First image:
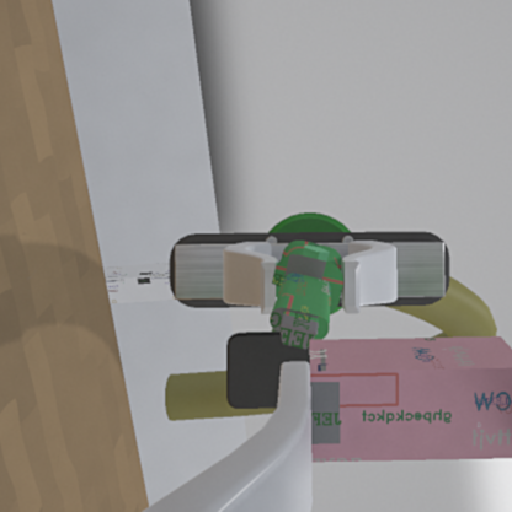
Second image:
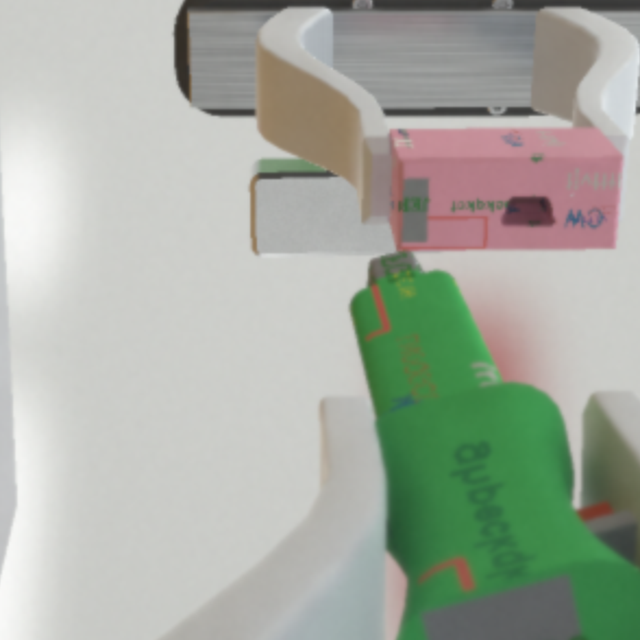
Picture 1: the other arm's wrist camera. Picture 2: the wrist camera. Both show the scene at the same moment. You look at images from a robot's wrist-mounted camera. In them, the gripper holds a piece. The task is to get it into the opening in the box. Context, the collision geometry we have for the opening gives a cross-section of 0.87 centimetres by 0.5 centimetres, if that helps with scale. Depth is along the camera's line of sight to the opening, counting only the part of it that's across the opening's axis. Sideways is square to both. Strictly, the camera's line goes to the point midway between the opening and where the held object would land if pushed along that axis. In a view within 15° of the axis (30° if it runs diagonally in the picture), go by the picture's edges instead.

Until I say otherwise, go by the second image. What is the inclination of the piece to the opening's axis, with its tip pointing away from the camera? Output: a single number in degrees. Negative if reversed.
0
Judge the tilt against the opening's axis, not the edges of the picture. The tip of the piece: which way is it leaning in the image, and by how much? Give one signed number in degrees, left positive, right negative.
3°
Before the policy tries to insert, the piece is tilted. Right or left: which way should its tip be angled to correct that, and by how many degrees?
Right, 3 degrees
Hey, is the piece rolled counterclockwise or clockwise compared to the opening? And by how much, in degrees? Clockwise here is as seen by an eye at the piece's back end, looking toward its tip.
14 degrees counterclockwise
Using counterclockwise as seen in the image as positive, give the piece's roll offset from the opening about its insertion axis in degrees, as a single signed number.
14
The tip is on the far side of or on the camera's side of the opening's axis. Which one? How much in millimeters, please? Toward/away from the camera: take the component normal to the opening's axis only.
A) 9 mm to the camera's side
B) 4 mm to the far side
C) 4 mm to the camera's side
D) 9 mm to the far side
A
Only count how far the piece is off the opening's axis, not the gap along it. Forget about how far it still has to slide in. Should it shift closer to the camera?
No
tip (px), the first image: [296, 337]
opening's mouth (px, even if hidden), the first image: [420, 371]
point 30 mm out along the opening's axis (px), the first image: [398, 322]
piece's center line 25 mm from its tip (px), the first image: [302, 307]
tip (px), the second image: [392, 268]
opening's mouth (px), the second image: [528, 211]
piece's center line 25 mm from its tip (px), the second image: [422, 352]
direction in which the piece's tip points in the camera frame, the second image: [-0.08, -0.27, 0.96]
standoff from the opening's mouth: 22 mm
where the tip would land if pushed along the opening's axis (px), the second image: [379, 211]
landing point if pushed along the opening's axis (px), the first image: [294, 375]
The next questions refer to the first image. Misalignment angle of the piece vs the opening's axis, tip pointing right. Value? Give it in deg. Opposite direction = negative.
-2
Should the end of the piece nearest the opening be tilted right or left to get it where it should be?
right
